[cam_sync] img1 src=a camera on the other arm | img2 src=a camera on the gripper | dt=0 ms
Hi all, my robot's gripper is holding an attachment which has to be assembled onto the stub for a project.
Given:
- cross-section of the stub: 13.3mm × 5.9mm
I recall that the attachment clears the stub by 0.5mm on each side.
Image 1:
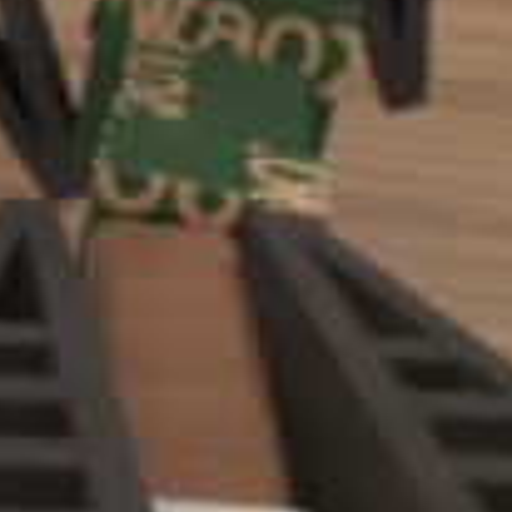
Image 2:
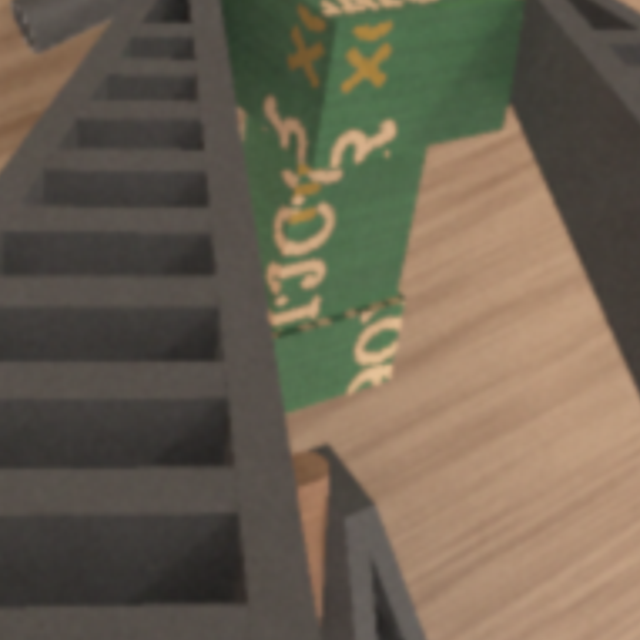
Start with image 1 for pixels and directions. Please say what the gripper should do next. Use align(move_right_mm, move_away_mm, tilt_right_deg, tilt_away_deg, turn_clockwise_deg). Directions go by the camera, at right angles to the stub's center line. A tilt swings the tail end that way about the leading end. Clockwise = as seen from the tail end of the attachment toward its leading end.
align(-3.0, -5.8, -6, 2, 6)

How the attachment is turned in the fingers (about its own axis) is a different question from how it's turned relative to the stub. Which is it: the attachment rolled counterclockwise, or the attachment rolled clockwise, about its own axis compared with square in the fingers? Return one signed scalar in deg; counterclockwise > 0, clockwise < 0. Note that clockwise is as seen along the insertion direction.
+28
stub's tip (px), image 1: (161,256)
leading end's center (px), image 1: (196,258)
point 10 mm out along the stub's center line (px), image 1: (156,212)
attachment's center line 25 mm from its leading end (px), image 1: (203,152)
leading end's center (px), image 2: (296,369)
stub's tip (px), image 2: (281,475)
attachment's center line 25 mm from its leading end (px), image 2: (324,205)
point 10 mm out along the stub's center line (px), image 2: (283,412)
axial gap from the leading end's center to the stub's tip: 11.8 mm
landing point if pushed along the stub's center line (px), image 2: (292,441)
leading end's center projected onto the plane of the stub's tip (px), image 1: (205,313)
